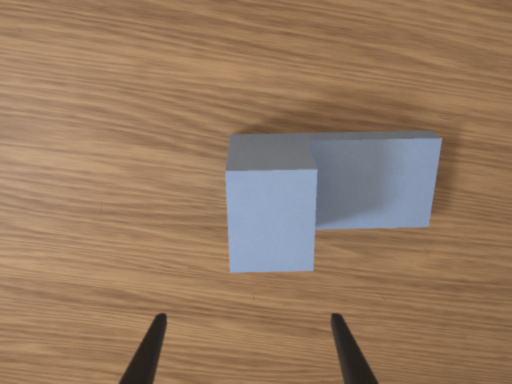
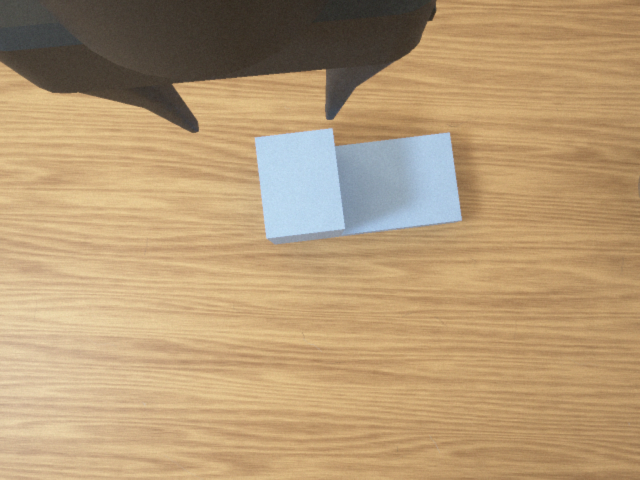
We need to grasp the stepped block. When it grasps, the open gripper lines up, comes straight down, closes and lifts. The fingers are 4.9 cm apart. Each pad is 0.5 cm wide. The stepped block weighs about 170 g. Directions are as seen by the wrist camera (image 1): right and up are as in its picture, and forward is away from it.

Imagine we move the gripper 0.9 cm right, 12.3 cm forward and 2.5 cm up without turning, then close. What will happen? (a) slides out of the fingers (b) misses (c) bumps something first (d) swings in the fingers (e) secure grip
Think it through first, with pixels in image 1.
Open fingertips: (224, 214) and (310, 215)
Their height above the table: 1.9 cm
Way in: clear.
The fingers overlap it by 3.9 cm from their tips.
Width at the pads: 4.1 cm
Once gripped, the pads press on it head-on.
Weight: about 170 g
Center of mass: (301, 192), 2.3 cm horizontally from the middle of where it's gripped
The pads can hold that.
Answer: e

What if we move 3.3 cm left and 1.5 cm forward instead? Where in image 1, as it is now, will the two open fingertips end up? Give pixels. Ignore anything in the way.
(77, 306) and (225, 306)

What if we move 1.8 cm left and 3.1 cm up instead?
(107, 214) and (271, 215)

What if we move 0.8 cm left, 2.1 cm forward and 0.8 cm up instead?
(154, 279) and (297, 279)

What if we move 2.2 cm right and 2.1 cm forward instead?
(242, 301) and (384, 301)

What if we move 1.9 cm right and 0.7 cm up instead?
(230, 296) and (393, 296)

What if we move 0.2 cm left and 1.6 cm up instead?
(158, 266) and (322, 266)

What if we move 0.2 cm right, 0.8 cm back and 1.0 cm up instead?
(167, 290) and (340, 289)
